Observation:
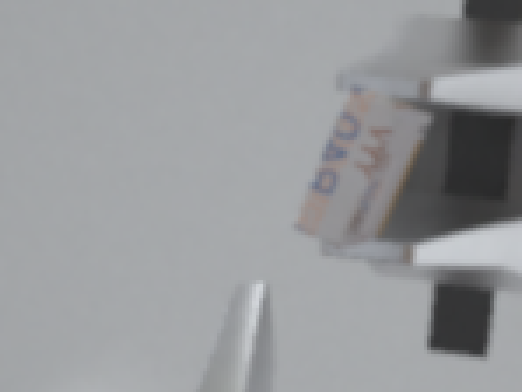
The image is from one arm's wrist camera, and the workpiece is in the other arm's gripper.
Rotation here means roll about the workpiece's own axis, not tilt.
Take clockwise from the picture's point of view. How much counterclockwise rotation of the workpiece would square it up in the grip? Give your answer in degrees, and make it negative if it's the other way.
+18
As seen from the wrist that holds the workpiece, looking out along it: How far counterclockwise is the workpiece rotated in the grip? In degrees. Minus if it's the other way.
+18
